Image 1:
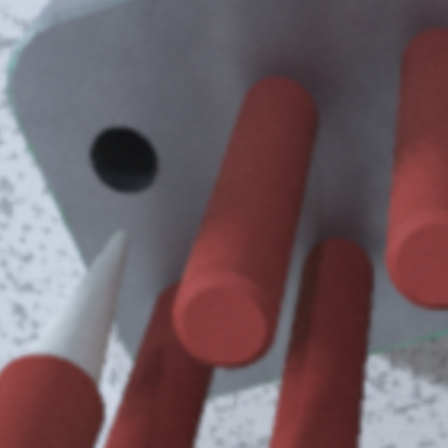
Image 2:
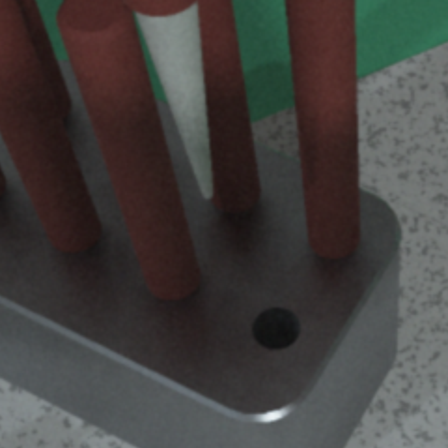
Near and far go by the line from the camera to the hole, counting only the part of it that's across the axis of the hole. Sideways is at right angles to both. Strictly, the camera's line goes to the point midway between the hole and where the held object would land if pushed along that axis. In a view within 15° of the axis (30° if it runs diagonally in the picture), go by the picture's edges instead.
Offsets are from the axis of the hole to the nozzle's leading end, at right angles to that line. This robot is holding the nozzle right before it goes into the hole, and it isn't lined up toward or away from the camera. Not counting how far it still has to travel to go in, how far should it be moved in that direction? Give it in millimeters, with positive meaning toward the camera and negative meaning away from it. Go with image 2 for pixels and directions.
+3 mm

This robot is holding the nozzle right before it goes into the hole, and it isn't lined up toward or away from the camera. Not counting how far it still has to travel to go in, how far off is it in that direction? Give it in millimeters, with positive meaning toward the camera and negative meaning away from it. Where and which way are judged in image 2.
-3 mm

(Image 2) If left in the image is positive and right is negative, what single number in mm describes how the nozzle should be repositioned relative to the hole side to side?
-7 mm

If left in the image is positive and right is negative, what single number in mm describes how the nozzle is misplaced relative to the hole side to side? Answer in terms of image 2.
+7 mm
